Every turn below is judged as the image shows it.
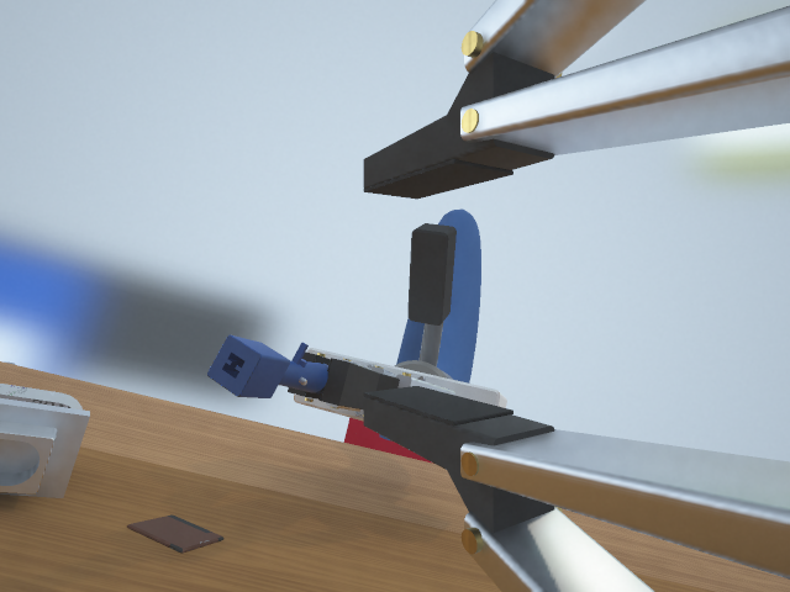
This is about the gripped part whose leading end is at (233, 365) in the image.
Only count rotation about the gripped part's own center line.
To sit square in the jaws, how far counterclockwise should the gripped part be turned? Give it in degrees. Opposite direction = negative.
+16
